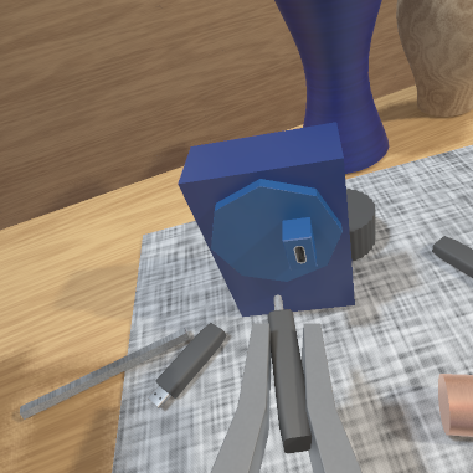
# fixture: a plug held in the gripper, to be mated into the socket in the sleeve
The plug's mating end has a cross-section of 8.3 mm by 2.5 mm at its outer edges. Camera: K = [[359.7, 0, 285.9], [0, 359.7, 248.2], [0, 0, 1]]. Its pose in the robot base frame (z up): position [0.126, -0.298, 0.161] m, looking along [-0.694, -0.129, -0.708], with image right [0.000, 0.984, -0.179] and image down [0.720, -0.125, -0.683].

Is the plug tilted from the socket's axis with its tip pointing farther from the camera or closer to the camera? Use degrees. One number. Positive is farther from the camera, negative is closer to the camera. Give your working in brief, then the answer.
Tip at (277, 302)
30 mm back along its center line: (290, 392)
If it were straight, that would be at (275, 396)
The difference has a component of 2.7 px closer to the camera
At about 1.54 px/mm, that's 2.7 / 1.54 = 1.8 mm
Its tail end leans asin(1.8 / 30) = 3° that way, so its tip points farther from the camera
Answer: 3

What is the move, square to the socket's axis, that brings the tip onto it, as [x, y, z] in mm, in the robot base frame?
[0.0, 7.7, -1.0]

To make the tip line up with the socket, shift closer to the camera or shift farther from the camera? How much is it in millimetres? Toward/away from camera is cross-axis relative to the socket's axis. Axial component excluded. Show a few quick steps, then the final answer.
Tip at (277, 302), socket at (300, 254)
Gap along the axis ≈ 20.8 mm
Pushed straight in, it lands at (278, 255)
Its miss has a component of 0.6 px farther from the camera
Scale that way ≈ 1.89 px/mm
Offset = 0.6 / 1.89 = 0.3 mm
Answer: closer, 0.3 mm

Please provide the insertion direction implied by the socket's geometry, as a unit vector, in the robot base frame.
[-1.00, 0.00, 0.00]

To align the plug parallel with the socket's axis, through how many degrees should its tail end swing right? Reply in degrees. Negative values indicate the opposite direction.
-7

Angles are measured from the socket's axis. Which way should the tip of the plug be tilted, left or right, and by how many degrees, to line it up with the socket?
Right, 7 degrees

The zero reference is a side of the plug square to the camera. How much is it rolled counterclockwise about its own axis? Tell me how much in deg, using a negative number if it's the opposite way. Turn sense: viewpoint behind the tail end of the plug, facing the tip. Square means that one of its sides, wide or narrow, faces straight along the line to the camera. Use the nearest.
-4

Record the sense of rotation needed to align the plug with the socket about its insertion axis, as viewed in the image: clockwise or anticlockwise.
anticlockwise

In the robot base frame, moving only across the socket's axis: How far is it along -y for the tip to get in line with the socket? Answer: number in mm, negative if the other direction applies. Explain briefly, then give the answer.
Move right ≈ 7.8 mm, along [0.00, 0.99, -0.17]
Move farther from the camera ≈ -0.3 mm, along [0.00, -0.17, -0.99]
y: 7.8 × 0.99 + -0.3 × -0.17 = 7.8 mm
Answer: -7.8

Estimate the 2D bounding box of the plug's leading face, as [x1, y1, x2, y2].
[273, 294, 281, 310]

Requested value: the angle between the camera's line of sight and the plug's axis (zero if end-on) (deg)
51°
